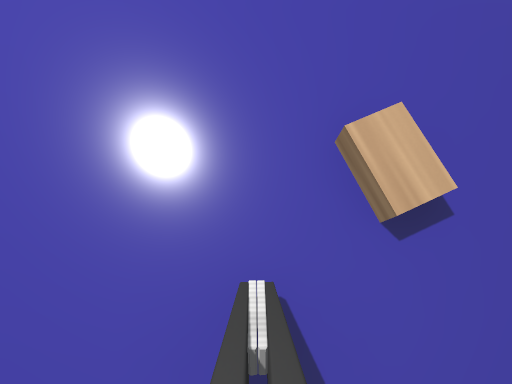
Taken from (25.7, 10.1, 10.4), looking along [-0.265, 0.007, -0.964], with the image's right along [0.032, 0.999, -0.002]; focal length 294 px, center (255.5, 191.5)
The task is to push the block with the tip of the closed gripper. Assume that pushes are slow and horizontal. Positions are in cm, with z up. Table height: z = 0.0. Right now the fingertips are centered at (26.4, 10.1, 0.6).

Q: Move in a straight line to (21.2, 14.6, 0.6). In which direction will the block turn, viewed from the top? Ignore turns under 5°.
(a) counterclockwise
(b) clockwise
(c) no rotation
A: b

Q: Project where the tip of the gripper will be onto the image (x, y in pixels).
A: (375, 139)
